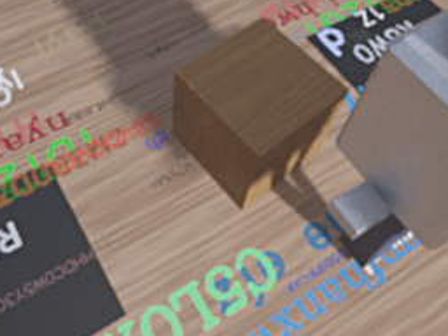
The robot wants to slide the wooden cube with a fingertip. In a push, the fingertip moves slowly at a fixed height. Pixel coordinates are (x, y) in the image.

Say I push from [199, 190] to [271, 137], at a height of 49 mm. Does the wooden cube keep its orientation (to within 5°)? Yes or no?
No
